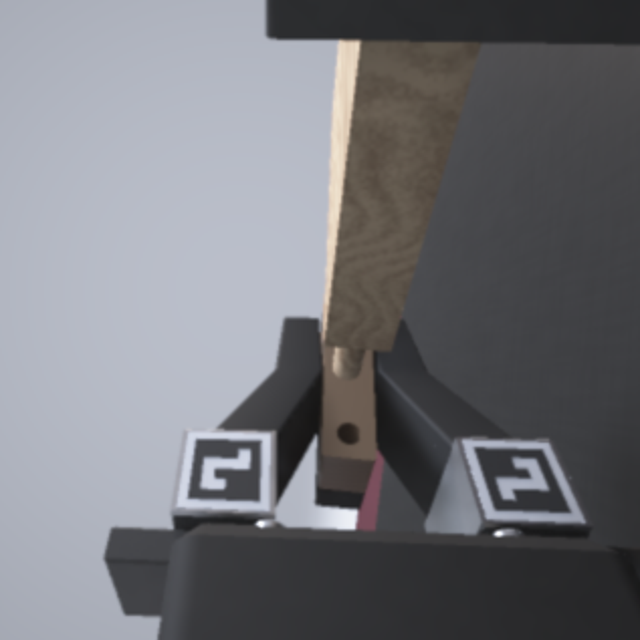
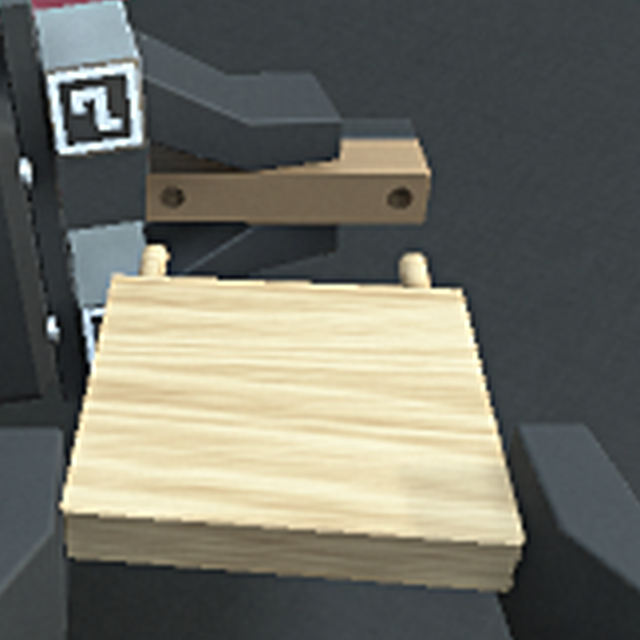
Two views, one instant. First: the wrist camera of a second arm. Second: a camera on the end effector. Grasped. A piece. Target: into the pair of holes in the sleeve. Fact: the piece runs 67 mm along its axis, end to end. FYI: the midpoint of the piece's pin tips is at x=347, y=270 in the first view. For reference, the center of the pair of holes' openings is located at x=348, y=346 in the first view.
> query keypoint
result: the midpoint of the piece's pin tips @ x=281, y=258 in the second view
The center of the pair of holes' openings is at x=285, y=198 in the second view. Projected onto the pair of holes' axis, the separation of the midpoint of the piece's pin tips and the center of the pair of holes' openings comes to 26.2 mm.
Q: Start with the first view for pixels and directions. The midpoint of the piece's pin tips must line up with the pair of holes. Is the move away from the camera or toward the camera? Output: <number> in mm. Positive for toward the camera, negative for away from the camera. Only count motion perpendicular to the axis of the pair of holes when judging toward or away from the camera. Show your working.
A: The first view: leading end at x=347, y=270, pair of holes at x=348, y=346
The second view: leading end at x=281, y=258, pair of holes at x=285, y=198
Let g be the gap along the axis, d the offset away from the first view's camera, and s the offset to the right in the first view
s ≈ -2.6 mm
In the first view it looks 13.7 mm out along the axis: 0.61 g + 0.79 d + 0.01 s = 13.7
In the second view it looks -2.0 mm across the axis (right is positive): 0.95 d - 0.3 s = -2.0
Solving: g = 26.3 mm, d = -2.9 mm
Answer: -2.9
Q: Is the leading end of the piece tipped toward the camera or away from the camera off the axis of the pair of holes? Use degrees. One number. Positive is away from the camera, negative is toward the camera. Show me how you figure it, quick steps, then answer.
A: Leading end at x=347, y=270
30 mm back along its center line: x=368, y=129
If it were straight, that would be at x=368, y=122
The difference has a component of 6.6 px toward the camera
At about 3.71 px/mm, that's 6.6 / 3.71 = 1.8 mm
Its back end leans asin(1.8 / 30) = 3° that way, so its leading end points away from the camera
Answer: 3
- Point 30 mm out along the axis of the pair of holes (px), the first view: x=365, y=246
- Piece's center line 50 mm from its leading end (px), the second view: x=282, y=457
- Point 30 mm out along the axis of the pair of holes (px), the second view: x=297, y=285
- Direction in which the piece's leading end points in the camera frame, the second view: [0.14, -0.60, 0.79]
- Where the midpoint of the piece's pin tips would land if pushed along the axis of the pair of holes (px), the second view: x=272, y=184
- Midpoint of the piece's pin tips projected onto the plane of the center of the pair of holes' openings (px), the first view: x=334, y=354
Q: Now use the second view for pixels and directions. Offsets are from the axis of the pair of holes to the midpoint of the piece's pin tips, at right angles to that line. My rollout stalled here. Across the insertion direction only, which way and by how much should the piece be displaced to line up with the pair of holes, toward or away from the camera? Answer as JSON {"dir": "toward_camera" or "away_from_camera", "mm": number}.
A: {"dir": "away_from_camera", "mm": 3.3}
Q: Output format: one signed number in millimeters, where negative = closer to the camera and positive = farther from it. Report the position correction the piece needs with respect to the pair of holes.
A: 3.3
